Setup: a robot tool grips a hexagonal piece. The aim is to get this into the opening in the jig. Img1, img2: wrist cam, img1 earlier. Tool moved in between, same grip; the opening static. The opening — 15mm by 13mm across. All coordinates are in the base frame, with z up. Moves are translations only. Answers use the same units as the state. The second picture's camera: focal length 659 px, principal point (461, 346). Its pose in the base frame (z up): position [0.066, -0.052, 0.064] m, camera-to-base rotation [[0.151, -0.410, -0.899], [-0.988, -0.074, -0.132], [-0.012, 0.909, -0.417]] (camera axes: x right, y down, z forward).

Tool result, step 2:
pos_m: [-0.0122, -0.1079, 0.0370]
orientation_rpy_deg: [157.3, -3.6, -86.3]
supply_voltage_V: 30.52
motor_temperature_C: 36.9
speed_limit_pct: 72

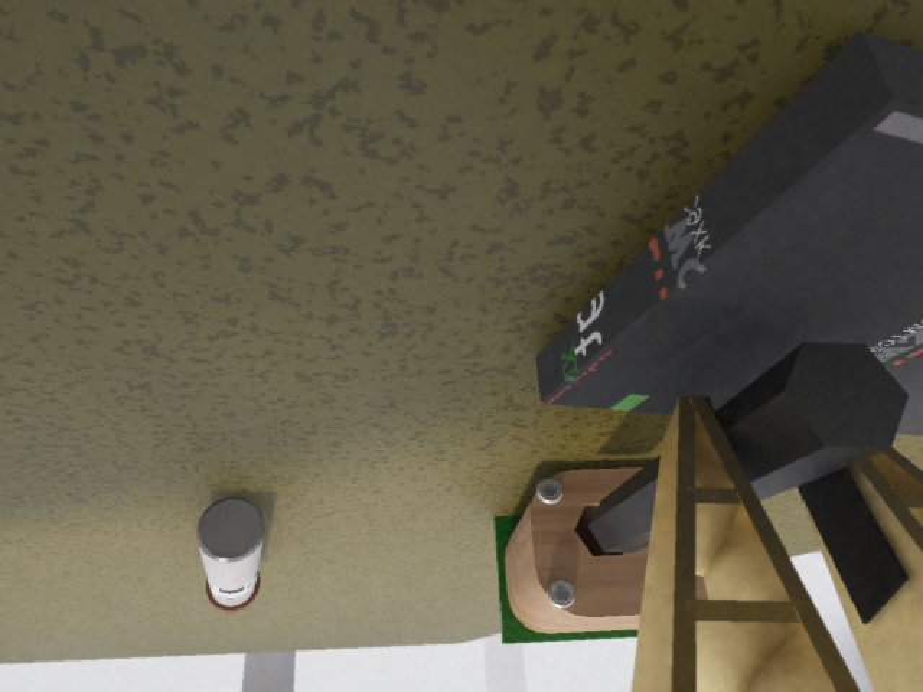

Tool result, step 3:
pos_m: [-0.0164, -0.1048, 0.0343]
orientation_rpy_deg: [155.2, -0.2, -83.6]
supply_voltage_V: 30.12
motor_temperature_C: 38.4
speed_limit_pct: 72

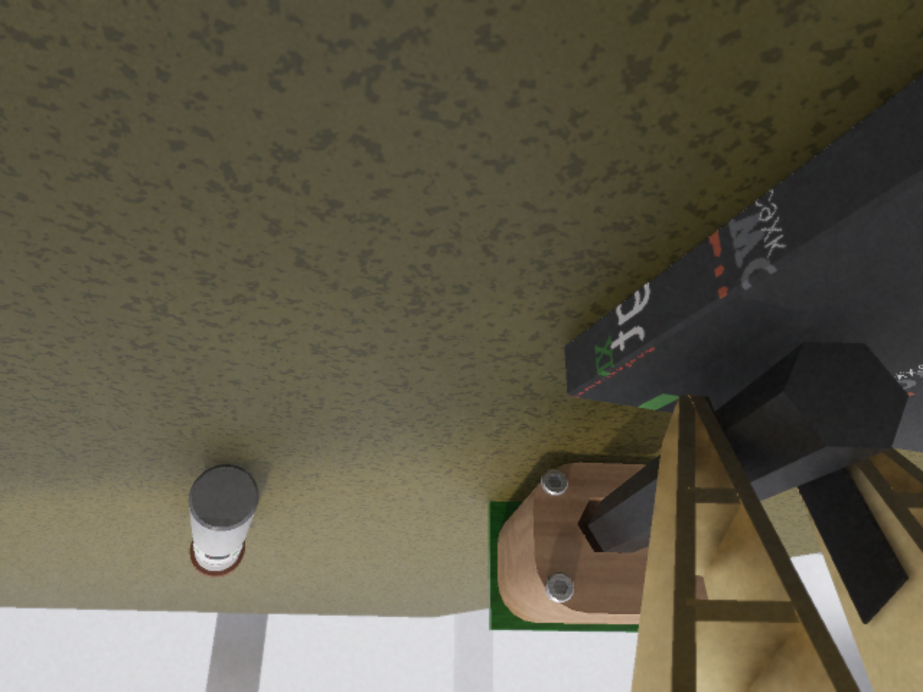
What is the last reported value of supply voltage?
30.12 V
